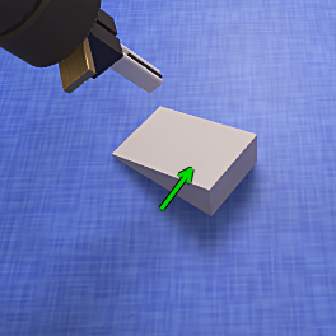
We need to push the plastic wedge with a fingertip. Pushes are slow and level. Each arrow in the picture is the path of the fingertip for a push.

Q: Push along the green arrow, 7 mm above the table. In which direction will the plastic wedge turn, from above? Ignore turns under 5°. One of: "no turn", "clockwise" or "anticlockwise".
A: no turn
